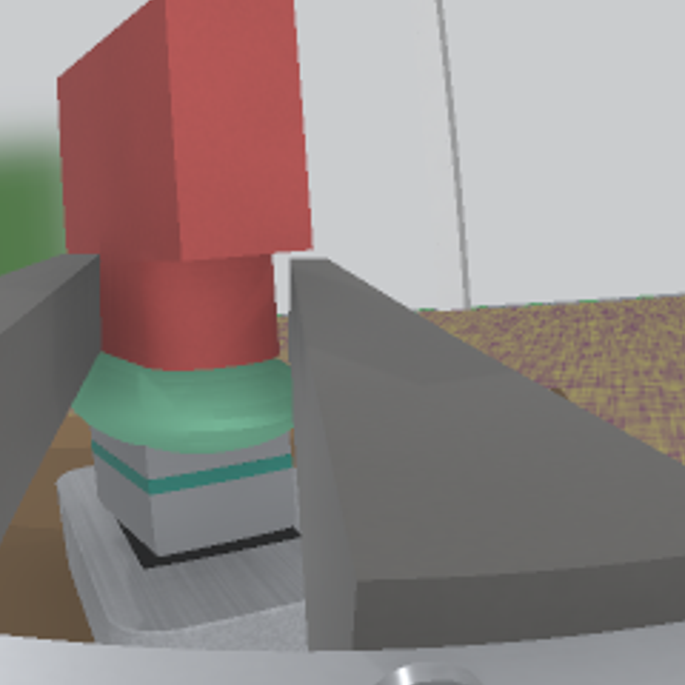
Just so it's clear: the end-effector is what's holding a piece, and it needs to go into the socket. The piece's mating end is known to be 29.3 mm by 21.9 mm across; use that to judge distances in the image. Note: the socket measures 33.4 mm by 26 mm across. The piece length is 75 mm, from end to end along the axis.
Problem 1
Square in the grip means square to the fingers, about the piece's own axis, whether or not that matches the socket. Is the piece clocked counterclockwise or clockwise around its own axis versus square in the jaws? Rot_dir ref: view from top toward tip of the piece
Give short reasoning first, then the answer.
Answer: Across its tip, its midline runs from (128, 529) to (250, 504)
Square in the fingers, that would run from (125, 519) to (256, 513)
So it's rolled about 26° counterclockwise
Final answer: counterclockwise

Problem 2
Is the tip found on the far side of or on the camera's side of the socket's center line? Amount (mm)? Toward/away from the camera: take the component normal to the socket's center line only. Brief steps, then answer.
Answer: Tip at (190, 517), socket at (197, 519)
Gap along the axis ≈ 4.8 mm
Pushed straight in, it lands at (194, 544)
Its miss has a component of 25.1 px towards the camera
Scale that way ≈ 2.22 px/mm
Offset = 25.1 / 2.22 = 11.3 mm
Final answer: camera's side, 11.3 mm

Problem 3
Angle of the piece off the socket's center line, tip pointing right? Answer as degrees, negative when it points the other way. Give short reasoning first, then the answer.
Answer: Tip at (190, 517)
50 mm back along its center line: (164, 200)
If it were straight, that would be at (157, 200)
The difference has a component of 7.0 px right
At about 6.59 px/mm, that's 7.0 / 6.59 = 1.1 mm
Its top leans asin(1.1 / 50) = 1° that way, so its tip points left
Final answer: -1

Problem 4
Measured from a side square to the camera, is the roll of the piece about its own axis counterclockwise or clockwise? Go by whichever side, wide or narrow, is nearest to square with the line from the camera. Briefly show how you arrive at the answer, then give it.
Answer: Across its tip, its midline runs from (128, 529) to (250, 504)
Square to the camera, that would run from (125, 522) to (256, 511)
So it's rolled about 20° counterclockwise
Final answer: counterclockwise

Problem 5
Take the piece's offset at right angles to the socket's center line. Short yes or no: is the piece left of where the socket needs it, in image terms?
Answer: Yes

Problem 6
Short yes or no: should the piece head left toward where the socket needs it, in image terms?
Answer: No

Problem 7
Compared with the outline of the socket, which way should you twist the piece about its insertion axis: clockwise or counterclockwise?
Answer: Twist it clockwise.

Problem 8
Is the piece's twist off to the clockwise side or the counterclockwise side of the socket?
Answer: counterclockwise

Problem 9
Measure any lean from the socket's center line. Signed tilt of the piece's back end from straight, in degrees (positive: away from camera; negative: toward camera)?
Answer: +3°

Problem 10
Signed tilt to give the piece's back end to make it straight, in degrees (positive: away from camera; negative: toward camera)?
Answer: -3°
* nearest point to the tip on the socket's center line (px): (194, 493)
